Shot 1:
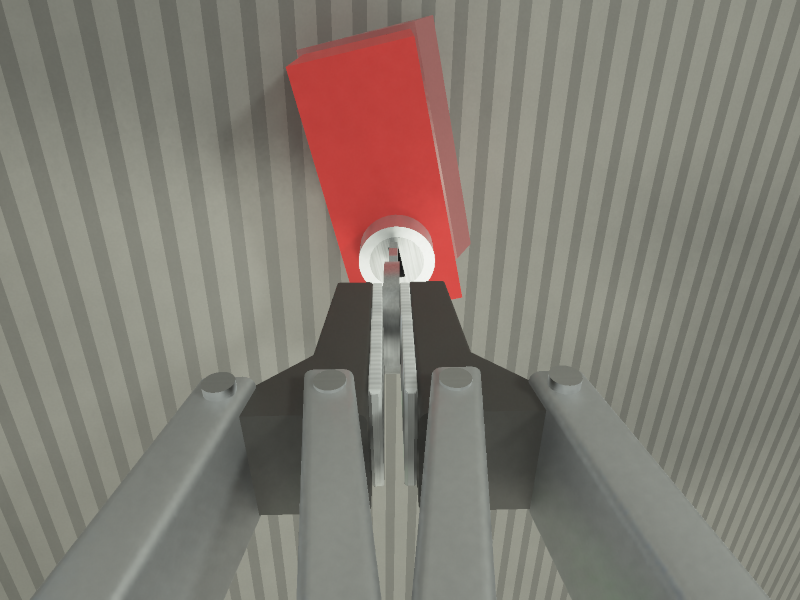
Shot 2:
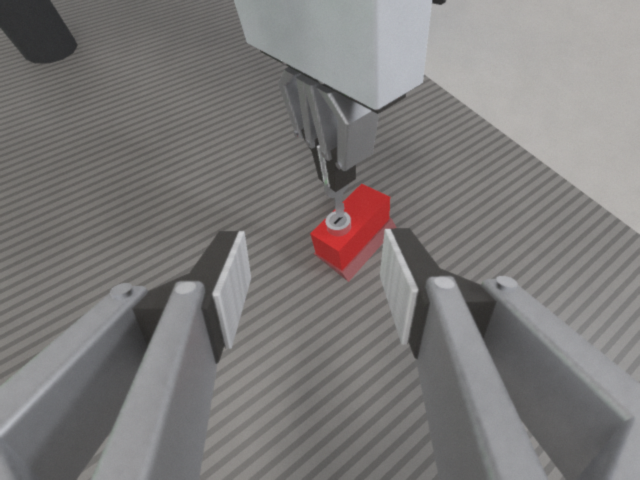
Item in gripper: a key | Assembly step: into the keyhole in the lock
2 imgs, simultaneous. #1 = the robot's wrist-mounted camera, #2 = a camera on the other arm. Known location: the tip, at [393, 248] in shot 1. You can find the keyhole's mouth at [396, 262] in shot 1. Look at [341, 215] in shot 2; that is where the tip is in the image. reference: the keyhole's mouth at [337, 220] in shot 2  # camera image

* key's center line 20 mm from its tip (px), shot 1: [393, 282]
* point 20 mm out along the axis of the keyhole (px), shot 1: [397, 297]
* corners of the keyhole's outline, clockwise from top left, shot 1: [388, 247], [398, 245], [405, 276], [395, 278]
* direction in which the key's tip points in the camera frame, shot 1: [0.00, -0.48, 0.88]
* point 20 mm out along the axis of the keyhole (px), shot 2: [335, 203]
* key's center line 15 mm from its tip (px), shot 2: [339, 203]
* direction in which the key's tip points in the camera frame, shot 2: [0.14, 0.62, 0.78]
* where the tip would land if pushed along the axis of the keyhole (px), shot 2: [341, 216]
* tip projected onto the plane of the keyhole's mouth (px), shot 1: [393, 247]
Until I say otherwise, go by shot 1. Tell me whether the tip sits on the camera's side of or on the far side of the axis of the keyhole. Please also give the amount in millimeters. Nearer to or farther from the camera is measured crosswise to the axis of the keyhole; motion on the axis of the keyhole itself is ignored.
4.6 mm to the camera's side
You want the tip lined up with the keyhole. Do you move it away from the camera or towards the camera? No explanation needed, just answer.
away
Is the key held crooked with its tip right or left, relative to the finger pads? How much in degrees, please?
1 degree right
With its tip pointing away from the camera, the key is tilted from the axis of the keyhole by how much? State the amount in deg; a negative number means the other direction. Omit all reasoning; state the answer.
1
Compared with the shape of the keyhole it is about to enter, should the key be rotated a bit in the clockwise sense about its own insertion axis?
No
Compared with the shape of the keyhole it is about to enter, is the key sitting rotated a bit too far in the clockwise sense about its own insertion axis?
Yes
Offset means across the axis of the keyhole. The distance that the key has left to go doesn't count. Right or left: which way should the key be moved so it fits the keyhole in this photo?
right
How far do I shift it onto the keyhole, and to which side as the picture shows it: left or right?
0.7 mm to the right
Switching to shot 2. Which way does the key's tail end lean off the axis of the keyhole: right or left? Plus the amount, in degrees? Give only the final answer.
0 degrees
